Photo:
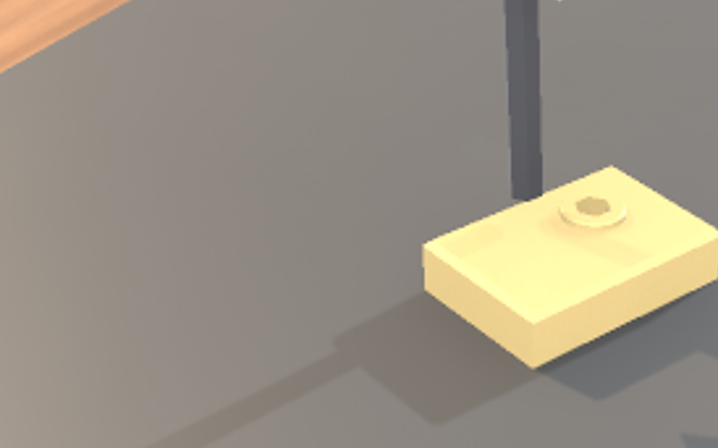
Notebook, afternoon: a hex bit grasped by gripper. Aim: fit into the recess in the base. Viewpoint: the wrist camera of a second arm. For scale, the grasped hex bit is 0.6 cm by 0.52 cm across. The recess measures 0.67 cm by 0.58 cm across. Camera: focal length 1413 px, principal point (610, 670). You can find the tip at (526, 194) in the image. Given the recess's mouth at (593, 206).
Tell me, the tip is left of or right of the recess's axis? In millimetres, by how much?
left, 11.5 mm
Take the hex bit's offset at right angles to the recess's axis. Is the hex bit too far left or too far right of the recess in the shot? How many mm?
Left, 11.5 mm
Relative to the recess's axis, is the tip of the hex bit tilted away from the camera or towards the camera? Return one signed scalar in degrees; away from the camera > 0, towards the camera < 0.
-2
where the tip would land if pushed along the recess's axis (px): (526, 206)
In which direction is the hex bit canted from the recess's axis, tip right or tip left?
right
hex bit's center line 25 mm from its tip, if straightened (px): (526, 47)
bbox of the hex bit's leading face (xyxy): [509, 186, 542, 202]
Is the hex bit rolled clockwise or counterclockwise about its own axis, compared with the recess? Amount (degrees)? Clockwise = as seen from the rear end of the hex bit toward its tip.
Hard to tell from this view: probably between 17 degrees clockwise and 17 degrees counterclockwise. A closer look or another angle would help.
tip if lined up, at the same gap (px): (593, 194)
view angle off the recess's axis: 60 degrees
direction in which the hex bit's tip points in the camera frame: [-0.01, 0.70, 0.72]
